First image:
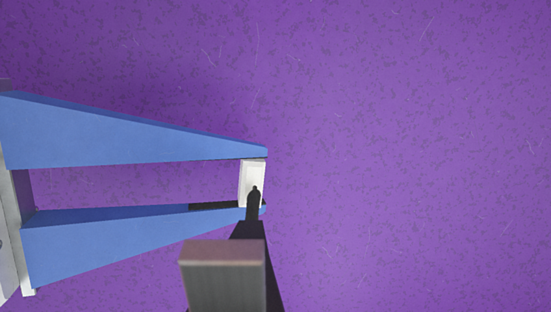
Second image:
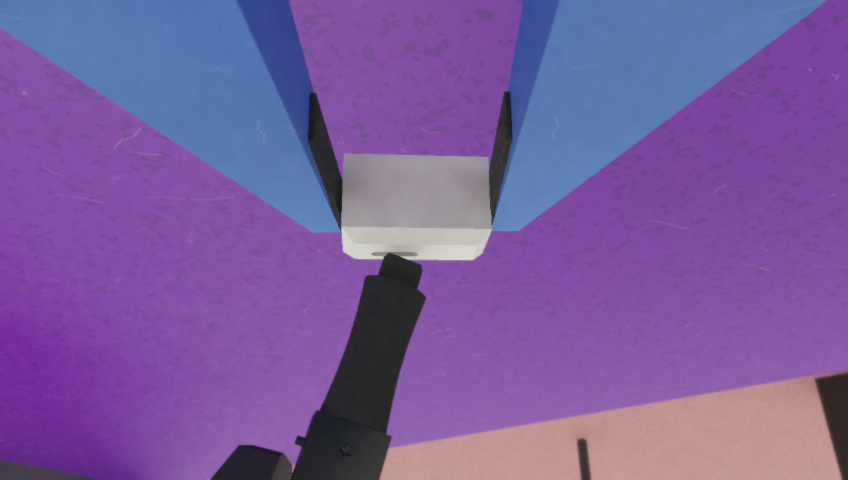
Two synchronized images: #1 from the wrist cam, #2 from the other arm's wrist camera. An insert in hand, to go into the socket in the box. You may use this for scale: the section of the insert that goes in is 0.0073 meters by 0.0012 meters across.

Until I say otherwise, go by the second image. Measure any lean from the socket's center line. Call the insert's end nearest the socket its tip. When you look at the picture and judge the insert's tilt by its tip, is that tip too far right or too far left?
The tip is too far right.
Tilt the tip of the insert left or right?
Left
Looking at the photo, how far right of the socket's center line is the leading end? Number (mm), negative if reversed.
+1.7
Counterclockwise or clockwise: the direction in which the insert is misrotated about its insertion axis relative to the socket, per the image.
clockwise
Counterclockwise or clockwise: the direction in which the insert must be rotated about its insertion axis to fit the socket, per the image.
counterclockwise
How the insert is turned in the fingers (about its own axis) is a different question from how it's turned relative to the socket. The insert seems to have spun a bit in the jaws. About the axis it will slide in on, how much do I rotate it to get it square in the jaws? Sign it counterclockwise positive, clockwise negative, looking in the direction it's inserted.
19°
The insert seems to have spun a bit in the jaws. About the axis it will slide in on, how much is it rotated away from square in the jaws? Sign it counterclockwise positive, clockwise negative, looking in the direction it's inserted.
-19°
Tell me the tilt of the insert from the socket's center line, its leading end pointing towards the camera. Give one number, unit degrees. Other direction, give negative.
-9
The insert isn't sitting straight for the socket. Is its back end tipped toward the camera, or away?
Toward
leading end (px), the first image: (254,190)
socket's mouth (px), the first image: (254,192)
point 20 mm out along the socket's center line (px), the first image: (258,209)
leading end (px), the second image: (404,259)
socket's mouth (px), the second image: (395,254)
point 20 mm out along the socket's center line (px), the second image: (394,366)
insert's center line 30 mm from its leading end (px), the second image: (353,421)
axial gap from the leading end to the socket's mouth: 1.1 mm
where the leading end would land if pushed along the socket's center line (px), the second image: (404,254)
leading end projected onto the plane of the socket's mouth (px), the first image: (254,189)
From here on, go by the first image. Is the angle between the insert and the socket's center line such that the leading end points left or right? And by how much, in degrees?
right, 13°
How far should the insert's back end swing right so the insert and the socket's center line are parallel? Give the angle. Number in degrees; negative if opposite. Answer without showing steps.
+13
